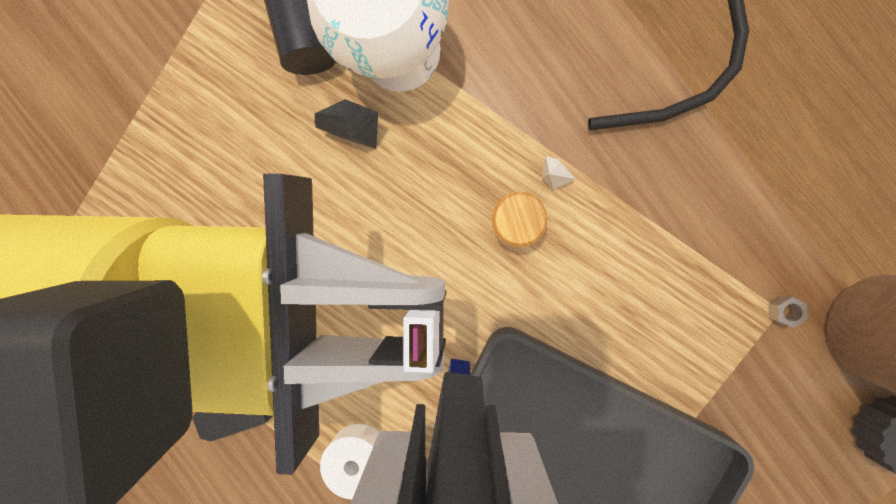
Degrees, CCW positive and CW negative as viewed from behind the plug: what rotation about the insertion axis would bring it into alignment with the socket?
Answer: 9°
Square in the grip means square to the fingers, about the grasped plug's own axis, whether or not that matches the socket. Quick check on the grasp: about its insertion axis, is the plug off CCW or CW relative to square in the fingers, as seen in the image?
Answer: CW
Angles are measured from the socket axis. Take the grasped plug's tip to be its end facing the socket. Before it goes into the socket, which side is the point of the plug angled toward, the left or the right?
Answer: It's angled toward the left.
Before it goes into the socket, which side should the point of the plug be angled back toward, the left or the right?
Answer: It should be angled back toward the right.
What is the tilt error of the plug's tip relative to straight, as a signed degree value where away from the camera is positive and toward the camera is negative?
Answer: -3°
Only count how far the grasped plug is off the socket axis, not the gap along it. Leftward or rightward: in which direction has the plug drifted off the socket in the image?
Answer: Rightward
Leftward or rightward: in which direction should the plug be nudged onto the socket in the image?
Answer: Leftward
